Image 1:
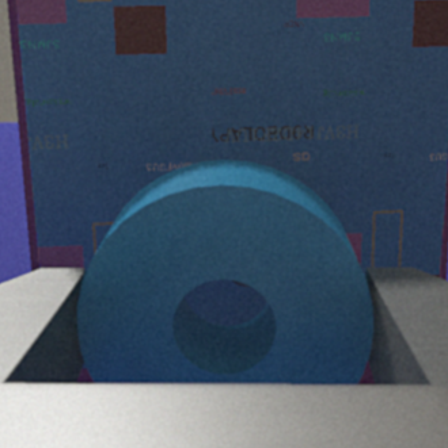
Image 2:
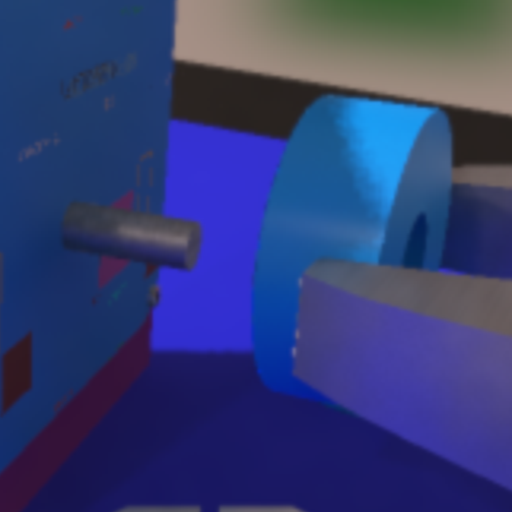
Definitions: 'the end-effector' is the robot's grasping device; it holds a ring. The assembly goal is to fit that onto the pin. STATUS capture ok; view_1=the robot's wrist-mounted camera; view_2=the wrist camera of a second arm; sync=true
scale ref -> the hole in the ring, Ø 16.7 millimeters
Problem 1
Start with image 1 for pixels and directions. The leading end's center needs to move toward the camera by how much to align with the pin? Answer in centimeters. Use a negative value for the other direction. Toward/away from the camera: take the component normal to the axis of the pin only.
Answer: -0.7
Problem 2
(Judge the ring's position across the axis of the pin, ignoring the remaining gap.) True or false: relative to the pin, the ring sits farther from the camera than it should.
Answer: False
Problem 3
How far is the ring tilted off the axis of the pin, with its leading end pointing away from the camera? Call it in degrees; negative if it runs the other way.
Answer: 3
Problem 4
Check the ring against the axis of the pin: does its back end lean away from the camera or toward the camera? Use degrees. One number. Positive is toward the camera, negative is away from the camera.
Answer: 3
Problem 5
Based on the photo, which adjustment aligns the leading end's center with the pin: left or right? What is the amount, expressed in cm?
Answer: right, 0.5 cm
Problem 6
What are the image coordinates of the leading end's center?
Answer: [226, 284]
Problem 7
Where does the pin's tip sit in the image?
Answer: [247, 268]
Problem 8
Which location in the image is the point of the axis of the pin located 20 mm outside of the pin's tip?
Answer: [259, 310]
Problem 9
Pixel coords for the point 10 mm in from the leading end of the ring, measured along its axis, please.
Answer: [225, 307]
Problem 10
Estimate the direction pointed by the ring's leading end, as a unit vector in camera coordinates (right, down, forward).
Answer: [0.04, -0.22, 0.97]
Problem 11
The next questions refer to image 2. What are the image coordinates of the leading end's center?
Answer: [305, 245]
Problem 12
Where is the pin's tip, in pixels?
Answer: [194, 246]
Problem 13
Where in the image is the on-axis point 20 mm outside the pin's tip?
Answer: [308, 266]
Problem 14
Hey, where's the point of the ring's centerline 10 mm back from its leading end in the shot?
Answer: [366, 256]
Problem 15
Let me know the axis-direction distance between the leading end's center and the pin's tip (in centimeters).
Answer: 2.0 cm
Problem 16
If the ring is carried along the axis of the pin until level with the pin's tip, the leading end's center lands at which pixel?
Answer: [185, 225]
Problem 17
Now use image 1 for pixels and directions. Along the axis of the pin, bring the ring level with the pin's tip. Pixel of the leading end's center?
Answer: [218, 245]
